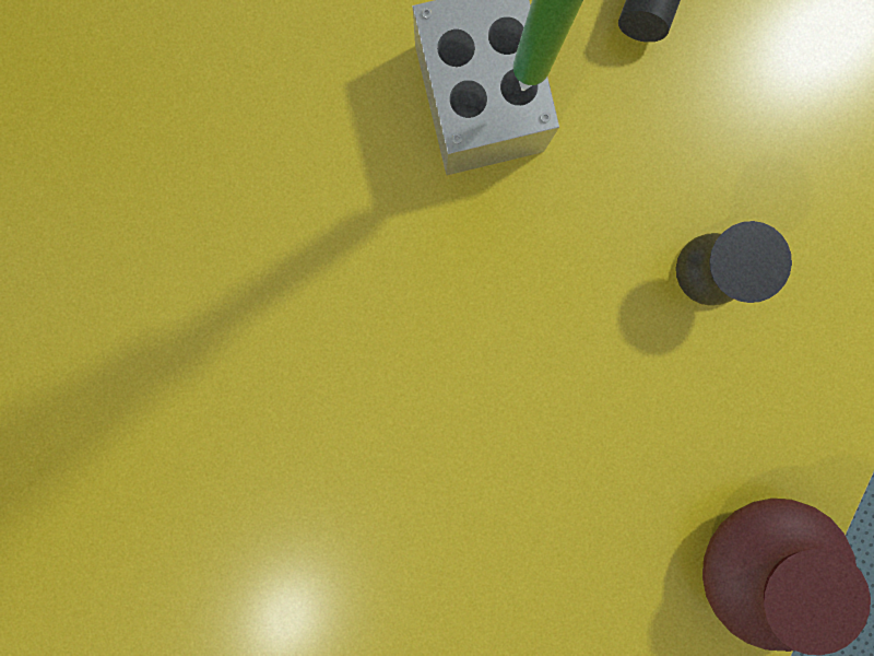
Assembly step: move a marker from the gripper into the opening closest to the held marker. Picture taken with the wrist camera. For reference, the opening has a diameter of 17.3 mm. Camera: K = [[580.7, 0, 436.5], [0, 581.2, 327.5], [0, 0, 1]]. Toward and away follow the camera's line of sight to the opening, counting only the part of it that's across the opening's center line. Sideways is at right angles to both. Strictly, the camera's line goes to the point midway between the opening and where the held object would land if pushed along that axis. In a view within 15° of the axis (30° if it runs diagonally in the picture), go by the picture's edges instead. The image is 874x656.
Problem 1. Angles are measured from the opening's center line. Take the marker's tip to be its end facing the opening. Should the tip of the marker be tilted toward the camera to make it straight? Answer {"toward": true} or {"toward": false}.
{"toward": true}
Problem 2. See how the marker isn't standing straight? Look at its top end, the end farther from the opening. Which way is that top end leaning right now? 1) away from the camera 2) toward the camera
2
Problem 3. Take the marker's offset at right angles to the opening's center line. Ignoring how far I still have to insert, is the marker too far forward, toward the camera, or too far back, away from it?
It's too far forward.
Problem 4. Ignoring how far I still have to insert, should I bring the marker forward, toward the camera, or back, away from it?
I should bring it back.
